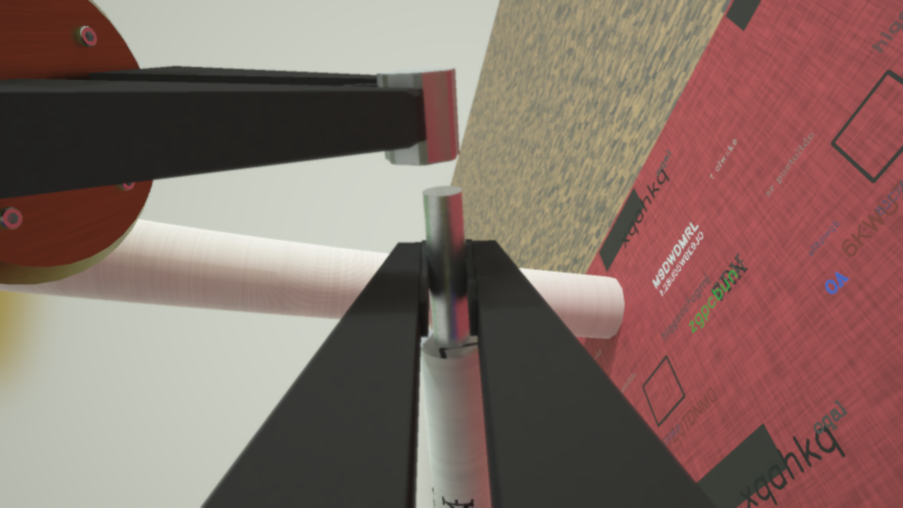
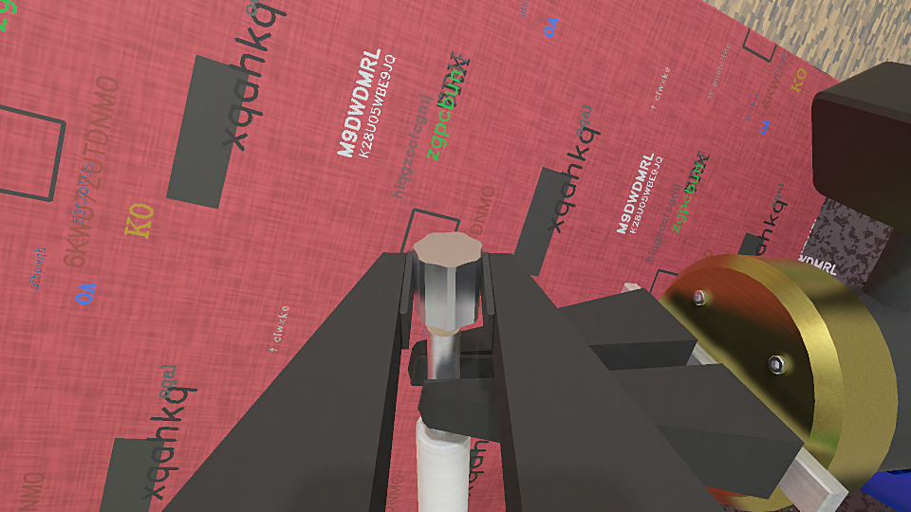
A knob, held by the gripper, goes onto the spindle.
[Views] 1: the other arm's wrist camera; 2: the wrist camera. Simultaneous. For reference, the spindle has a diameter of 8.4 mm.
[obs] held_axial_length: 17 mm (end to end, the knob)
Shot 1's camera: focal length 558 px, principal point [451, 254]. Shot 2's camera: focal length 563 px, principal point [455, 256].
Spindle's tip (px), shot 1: [442, 190]
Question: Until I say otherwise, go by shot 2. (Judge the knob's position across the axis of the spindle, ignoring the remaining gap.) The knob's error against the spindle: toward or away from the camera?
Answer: Toward
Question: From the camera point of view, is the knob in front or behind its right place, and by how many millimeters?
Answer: In front, 3.4 mm
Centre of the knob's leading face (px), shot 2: [447, 310]
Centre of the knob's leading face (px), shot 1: [422, 158]
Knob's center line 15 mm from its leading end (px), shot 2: [448, 256]
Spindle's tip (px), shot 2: [443, 325]
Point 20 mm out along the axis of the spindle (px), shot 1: [435, 91]
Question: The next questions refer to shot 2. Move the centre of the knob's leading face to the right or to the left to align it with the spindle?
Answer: Left
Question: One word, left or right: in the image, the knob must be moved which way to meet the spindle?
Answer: left
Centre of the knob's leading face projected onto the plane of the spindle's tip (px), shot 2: [447, 334]
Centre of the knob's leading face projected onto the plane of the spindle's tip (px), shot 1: [425, 192]
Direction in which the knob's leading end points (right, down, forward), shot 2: [-0.01, 0.85, 0.52]
